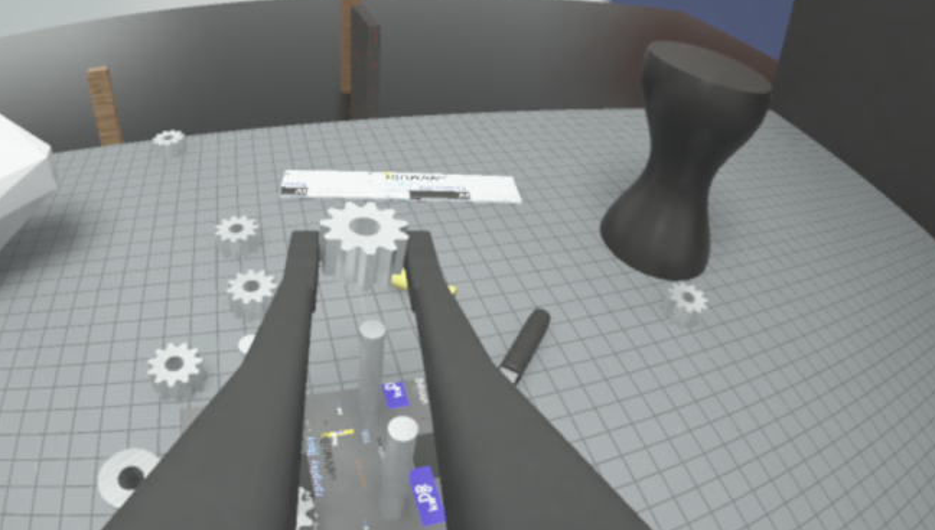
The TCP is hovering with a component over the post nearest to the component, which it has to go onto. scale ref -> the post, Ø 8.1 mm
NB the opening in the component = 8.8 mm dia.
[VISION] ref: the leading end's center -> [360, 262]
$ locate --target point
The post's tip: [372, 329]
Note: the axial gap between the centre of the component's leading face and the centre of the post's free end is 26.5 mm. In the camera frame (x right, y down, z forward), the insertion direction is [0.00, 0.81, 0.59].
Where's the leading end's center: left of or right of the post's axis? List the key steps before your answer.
Leading end at [360, 262], post at [372, 329]
Gap along the axis ≈ 26.5 mm
Pushed straight on, it lands at [359, 327]
Its miss has a component of 13.9 px left
Scale that way ≈ 3.18 px/mm
Offset = 13.9 / 3.18 = 4.4 mm
=> Left
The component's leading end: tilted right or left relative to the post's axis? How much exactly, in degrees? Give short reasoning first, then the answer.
Leading end at [360, 262]
10 mm back along its center line: [363, 234]
If it were straight, that would be at [361, 234]
The difference has a component of 2.6 px right
At about 3.67 px/mm, that's 2.6 / 3.67 = 0.7 mm
Its top leans asin(0.7 / 10) = 4° that way, so its leading end points left
=> Left, 4°
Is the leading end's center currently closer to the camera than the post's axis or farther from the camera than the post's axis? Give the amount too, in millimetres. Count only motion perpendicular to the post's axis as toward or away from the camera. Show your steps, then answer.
Leading end at [360, 262], post at [372, 329]
Gap along the axis ≈ 26.5 mm
Pushed straight on, it lands at [359, 327]
Its miss has a component of 1.3 px farther from the camera
Scale that way ≈ 2.3 px/mm
Offset = 1.3 / 2.3 = 0.6 mm
=> Farther, 0.6 mm
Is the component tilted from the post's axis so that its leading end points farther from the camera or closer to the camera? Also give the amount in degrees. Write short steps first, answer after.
Leading end at [360, 262]
10 mm back along its center line: [363, 234]
If it were straight, that would be at [361, 234]
The difference has a component of 0.2 px farther from the camera
At about 2.2 px/mm, that's 0.2 / 2.2 = 0.1 mm
Its top leans asin(0.1 / 10) = 1° that way, so its leading end points closer to the camera
=> Closer, 1°
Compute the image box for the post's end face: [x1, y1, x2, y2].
[360, 320, 385, 338]
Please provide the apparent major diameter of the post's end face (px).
26 px
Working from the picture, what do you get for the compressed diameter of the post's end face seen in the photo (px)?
18 px
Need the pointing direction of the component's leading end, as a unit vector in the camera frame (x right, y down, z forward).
[-0.07, 0.81, 0.58]
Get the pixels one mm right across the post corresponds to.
3.2
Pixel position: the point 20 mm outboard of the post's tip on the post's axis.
[375, 281]
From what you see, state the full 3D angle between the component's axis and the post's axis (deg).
4°
